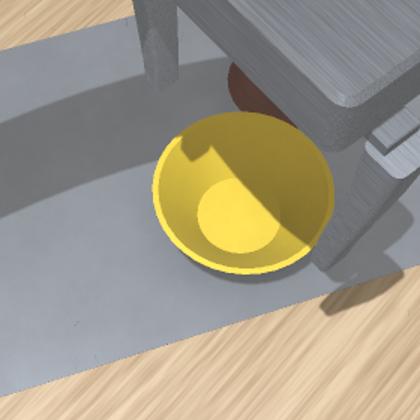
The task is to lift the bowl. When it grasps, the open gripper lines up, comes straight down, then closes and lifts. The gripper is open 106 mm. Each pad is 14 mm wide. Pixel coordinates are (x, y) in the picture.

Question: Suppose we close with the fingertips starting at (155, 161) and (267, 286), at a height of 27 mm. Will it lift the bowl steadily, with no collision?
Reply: Yes.
